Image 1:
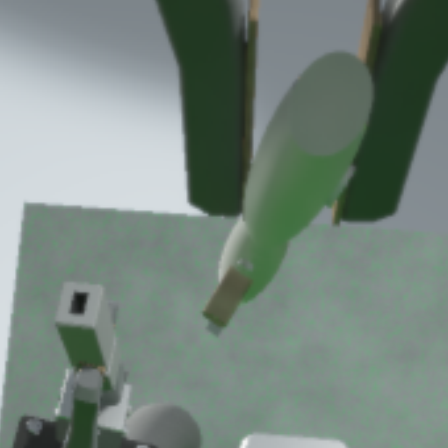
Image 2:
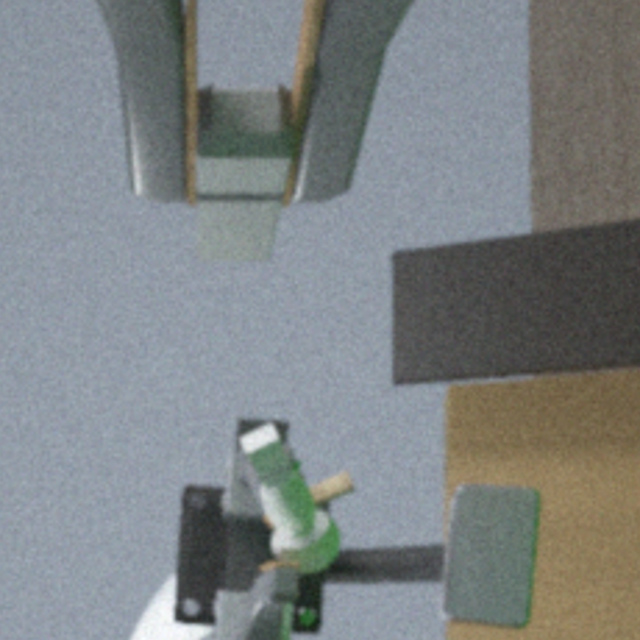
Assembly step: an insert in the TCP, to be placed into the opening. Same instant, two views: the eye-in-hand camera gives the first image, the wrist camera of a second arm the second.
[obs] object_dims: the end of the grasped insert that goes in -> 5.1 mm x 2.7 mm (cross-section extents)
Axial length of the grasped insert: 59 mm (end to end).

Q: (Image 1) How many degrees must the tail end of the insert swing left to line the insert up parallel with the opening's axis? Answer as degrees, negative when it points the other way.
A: 7

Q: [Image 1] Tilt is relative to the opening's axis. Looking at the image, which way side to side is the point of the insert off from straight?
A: Left
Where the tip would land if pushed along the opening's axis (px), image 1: (218, 335)
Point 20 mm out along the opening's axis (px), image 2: (226, 298)

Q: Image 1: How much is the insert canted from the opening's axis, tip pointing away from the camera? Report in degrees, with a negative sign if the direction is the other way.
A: 21

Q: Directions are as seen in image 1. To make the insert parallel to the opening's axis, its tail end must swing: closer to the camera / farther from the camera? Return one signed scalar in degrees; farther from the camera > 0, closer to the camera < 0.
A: 21

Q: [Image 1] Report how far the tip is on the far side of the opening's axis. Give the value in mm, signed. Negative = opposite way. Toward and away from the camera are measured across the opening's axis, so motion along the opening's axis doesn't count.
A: -12.0
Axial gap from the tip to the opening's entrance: 3.7 mm
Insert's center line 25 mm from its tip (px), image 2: (288, 500)

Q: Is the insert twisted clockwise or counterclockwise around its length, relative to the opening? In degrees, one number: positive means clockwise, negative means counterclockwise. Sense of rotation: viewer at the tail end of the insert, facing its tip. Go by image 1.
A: 22

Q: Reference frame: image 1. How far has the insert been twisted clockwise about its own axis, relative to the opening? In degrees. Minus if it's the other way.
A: 22
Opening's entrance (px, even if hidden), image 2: (232, 235)
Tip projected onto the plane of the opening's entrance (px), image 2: (261, 432)
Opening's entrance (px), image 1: (78, 303)

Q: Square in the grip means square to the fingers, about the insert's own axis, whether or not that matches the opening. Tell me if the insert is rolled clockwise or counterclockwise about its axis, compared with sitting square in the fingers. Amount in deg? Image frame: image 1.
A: 28° clockwise
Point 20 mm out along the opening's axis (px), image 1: (52, 219)
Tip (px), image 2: (259, 438)
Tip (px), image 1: (218, 322)

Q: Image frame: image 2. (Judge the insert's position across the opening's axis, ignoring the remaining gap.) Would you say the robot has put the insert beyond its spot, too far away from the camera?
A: No
